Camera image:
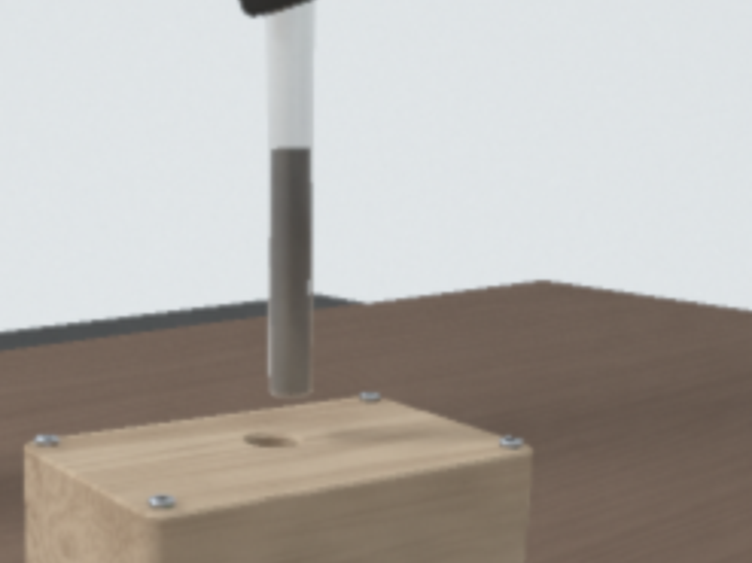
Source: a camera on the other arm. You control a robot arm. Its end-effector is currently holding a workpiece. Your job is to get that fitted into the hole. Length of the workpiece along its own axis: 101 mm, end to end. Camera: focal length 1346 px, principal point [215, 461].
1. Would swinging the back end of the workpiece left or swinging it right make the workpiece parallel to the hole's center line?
Right

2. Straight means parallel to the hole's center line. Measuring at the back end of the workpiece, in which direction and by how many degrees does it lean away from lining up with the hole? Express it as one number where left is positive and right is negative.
+2°

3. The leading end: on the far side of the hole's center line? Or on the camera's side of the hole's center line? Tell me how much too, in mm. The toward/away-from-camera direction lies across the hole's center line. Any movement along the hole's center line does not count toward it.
Hard to tell from this view: probably between 7.0 mm to the camera's side and 5.0 mm to the far side. I'd look again from closer, or from another side.

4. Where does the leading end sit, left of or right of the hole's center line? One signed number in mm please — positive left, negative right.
-3.5

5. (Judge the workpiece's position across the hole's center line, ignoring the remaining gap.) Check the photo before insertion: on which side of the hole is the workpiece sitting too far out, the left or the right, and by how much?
The right, 3.5 mm

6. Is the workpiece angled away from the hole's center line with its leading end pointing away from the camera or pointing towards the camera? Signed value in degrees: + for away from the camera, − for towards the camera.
3
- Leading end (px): [290, 393]
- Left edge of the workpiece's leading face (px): [270, 393]
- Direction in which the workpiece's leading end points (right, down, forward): [0.02, 0.95, 0.32]
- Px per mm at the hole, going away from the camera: 1.1
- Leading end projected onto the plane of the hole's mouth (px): [289, 437]
